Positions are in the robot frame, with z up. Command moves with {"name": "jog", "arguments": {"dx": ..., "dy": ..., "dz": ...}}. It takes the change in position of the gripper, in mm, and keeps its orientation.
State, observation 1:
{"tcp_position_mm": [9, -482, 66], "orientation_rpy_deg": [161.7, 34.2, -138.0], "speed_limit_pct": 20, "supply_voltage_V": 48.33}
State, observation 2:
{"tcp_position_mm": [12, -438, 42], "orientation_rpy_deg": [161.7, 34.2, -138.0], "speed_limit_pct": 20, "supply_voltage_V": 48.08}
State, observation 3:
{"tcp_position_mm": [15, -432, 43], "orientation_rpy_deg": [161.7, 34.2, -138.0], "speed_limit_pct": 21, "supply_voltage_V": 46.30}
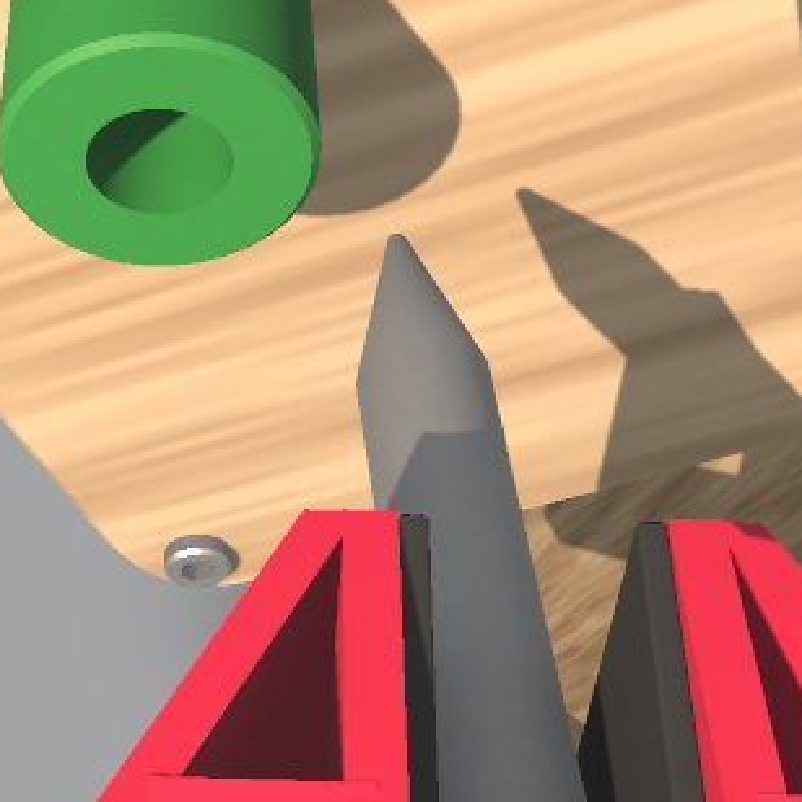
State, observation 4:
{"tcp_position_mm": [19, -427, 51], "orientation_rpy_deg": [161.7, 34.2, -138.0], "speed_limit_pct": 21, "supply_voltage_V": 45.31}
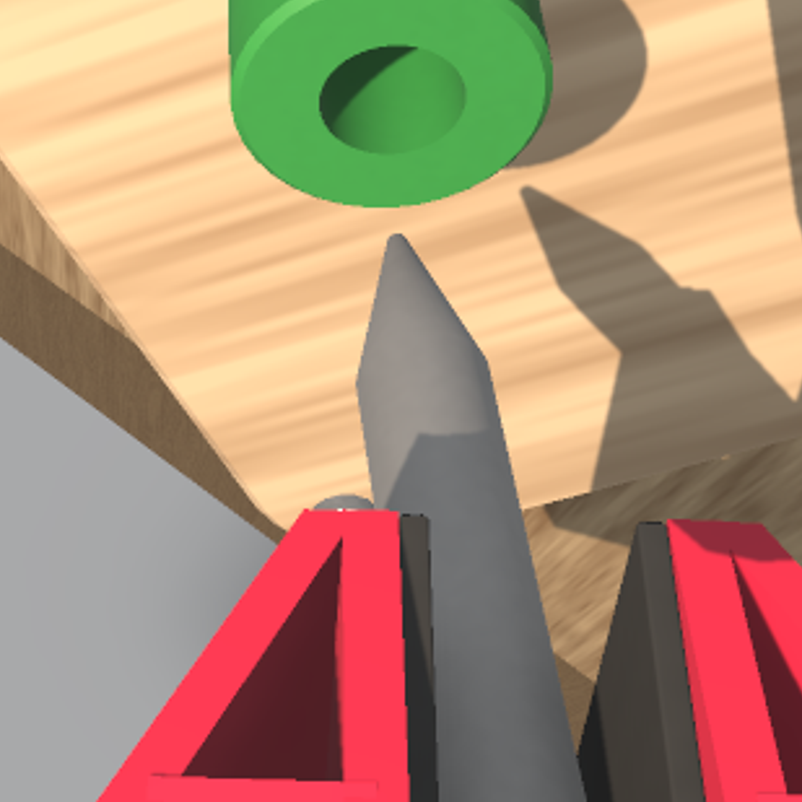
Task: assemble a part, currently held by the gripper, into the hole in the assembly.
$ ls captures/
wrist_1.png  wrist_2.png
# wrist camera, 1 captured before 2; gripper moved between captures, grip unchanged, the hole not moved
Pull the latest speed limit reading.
21%
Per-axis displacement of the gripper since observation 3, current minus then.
[4, 5, 8]
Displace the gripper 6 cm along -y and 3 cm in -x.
{"name": "jog", "arguments": {"dx": -30, "dy": -60, "dz": 0}}
